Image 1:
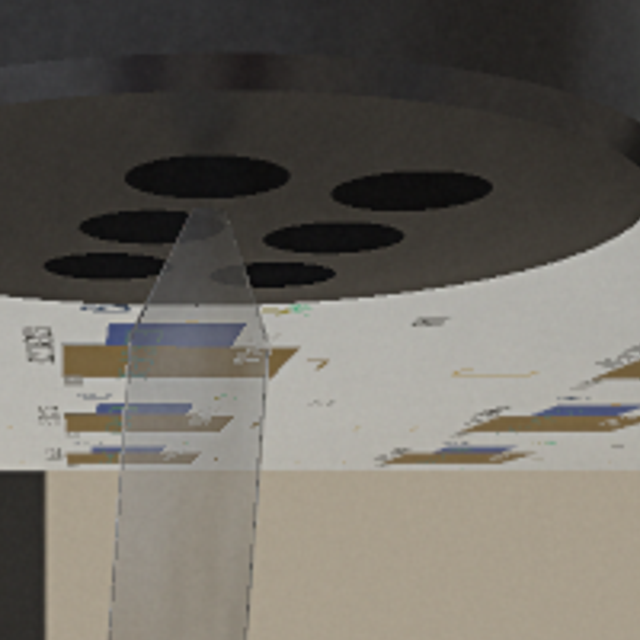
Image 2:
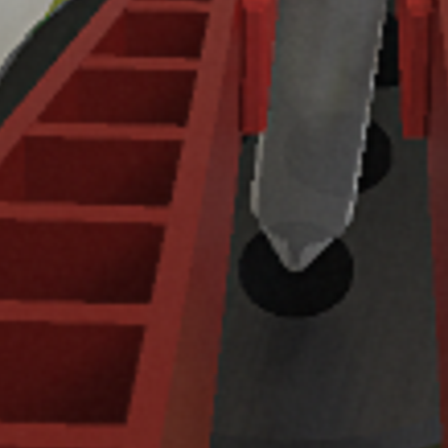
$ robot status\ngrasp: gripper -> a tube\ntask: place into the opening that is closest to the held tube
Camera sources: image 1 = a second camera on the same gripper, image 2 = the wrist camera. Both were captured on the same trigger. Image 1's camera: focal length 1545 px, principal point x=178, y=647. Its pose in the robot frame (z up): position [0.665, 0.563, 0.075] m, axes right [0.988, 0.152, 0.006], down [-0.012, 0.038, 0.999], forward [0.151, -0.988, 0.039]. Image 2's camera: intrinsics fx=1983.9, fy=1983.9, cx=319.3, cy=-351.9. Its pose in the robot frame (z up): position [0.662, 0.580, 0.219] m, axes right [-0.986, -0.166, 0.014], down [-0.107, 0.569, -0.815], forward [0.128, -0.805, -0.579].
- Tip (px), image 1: x=209, y=212
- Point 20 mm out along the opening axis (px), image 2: x=297, y=140
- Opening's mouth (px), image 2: x=295, y=268
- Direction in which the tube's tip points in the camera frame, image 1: [0.07, -1.00, -0.03]
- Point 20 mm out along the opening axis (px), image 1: x=208, y=450
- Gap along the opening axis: 3 mm
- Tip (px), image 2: x=294, y=260
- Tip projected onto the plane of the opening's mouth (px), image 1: x=209, y=174
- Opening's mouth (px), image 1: x=207, y=178
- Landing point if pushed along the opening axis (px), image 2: x=294, y=276
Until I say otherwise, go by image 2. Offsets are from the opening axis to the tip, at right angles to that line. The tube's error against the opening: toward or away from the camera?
Toward
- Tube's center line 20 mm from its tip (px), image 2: x=312, y=132
